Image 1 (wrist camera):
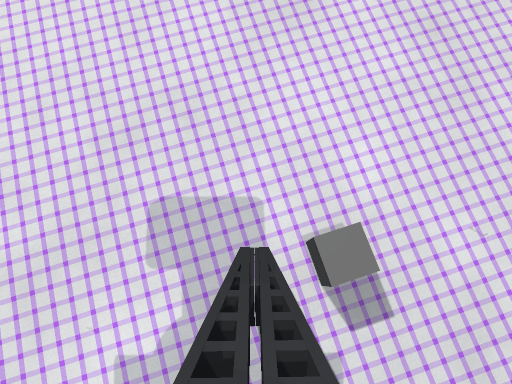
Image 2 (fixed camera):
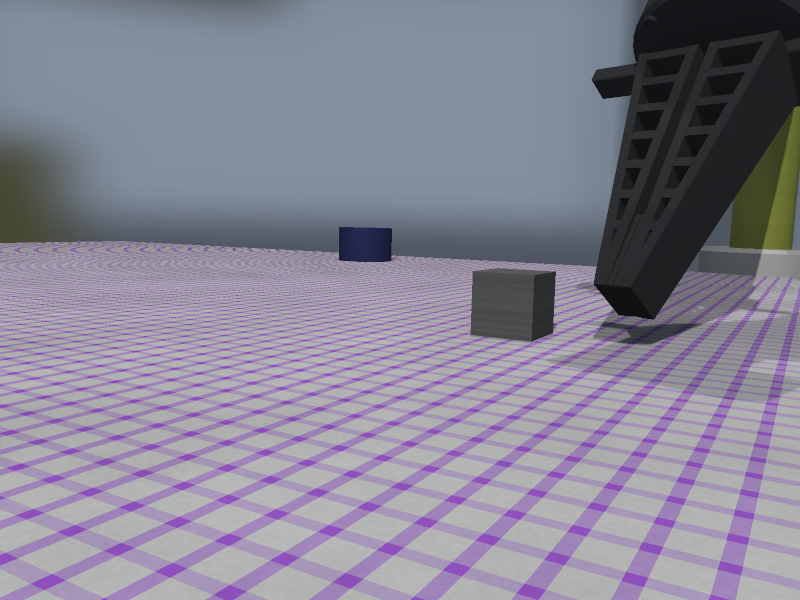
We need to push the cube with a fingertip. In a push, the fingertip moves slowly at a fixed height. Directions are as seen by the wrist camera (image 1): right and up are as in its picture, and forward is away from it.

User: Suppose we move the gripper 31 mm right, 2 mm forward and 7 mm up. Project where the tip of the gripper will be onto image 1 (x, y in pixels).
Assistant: (328, 249)

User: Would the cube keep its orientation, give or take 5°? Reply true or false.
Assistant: false

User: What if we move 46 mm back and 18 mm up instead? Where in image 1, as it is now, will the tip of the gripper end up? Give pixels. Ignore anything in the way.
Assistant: (253, 237)

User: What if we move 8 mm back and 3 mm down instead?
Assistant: (254, 277)
